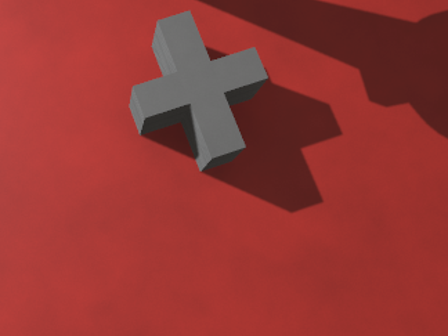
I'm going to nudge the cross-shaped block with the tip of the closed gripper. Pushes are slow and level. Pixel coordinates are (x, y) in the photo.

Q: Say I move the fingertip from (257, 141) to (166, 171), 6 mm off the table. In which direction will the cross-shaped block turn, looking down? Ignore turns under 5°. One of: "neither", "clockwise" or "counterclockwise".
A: clockwise
